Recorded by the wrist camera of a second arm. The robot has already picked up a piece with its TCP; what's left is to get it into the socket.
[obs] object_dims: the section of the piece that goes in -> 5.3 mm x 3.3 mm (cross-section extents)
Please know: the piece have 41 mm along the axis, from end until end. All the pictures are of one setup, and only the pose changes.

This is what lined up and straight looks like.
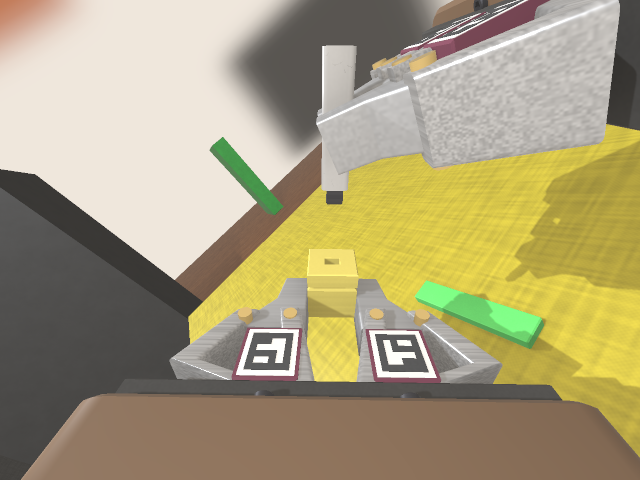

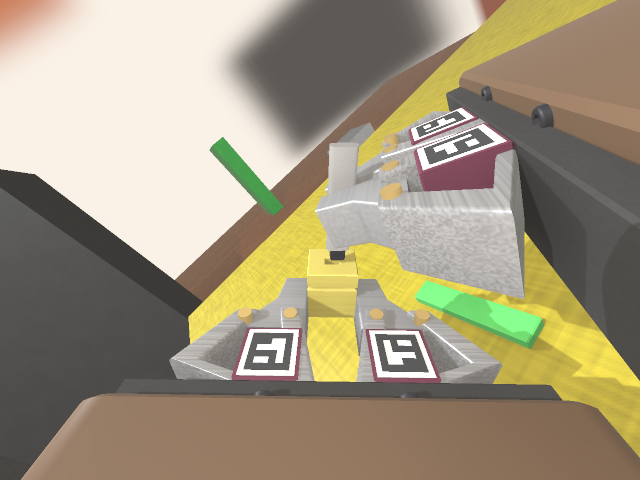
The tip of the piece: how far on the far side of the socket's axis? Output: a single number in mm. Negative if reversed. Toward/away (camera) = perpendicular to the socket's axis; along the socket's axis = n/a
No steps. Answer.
0
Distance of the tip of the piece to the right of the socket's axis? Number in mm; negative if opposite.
+2
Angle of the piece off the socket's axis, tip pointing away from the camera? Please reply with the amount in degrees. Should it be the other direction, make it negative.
+3

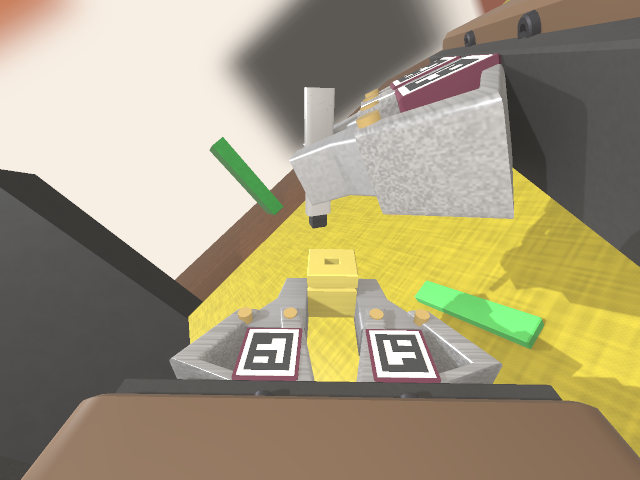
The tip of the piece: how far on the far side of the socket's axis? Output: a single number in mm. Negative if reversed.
0
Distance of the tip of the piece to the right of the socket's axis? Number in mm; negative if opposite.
-5
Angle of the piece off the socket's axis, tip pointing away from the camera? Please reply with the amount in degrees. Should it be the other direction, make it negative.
-3

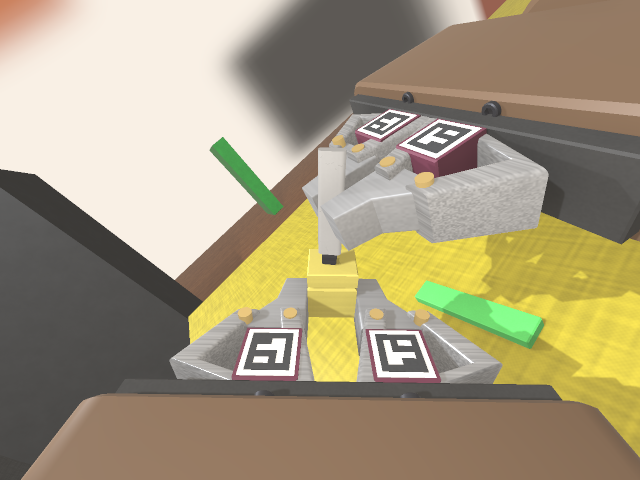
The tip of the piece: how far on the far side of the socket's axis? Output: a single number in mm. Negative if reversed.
-1
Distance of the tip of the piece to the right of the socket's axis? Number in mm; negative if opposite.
-1
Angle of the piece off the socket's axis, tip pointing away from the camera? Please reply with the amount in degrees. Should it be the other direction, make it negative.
0

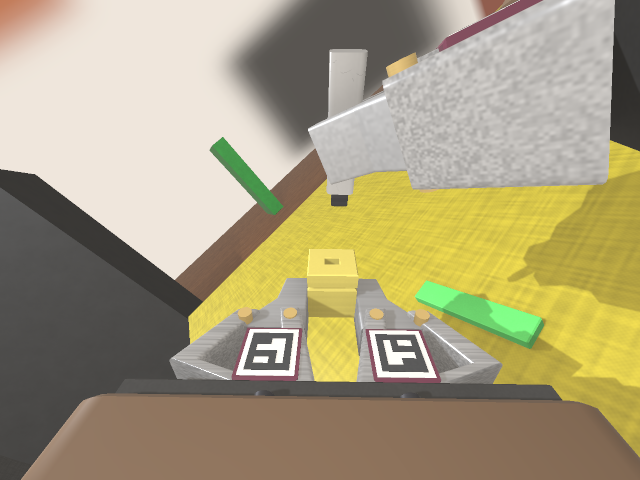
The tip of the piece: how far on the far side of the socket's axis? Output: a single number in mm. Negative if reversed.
0
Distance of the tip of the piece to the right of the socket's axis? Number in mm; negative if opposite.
+2
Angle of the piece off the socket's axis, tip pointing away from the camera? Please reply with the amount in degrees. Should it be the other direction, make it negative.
+11

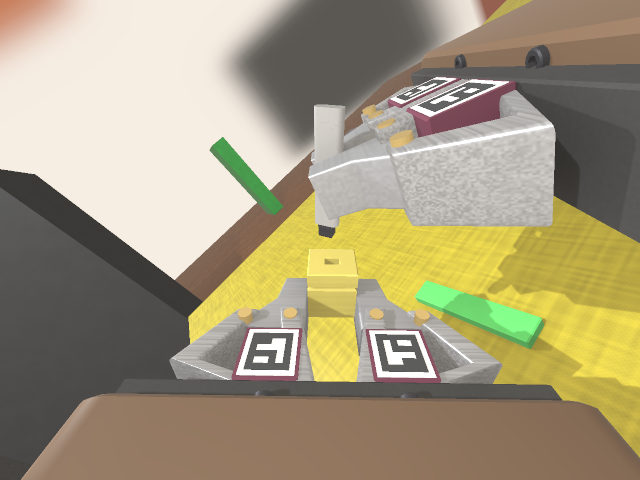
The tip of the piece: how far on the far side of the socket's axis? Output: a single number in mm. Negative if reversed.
0
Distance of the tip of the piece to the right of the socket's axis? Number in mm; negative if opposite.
-2
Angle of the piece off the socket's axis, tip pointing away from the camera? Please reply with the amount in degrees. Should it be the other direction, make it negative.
+3

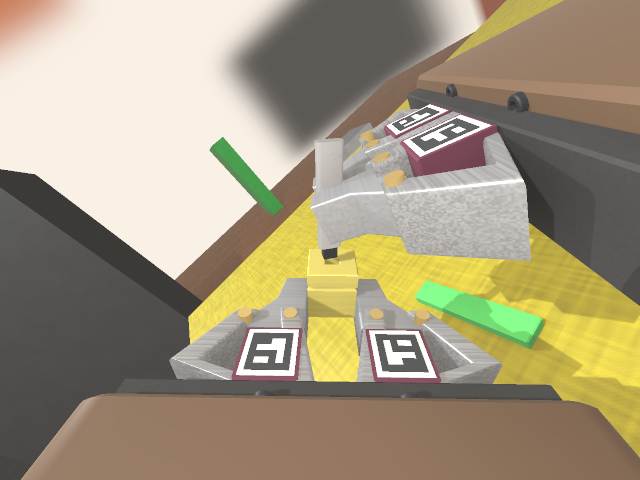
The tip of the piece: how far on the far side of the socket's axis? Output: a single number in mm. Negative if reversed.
-1
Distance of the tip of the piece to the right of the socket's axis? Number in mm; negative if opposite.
-1
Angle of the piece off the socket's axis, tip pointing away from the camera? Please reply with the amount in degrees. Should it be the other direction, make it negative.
0

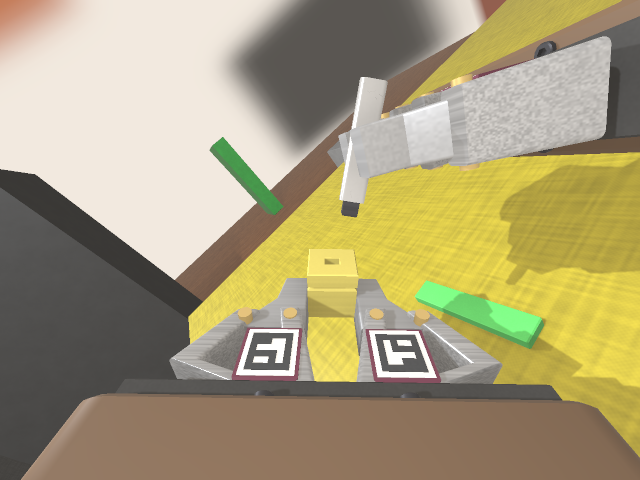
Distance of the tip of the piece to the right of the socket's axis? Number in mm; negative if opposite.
+5
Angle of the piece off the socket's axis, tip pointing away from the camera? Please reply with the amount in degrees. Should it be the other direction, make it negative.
-20
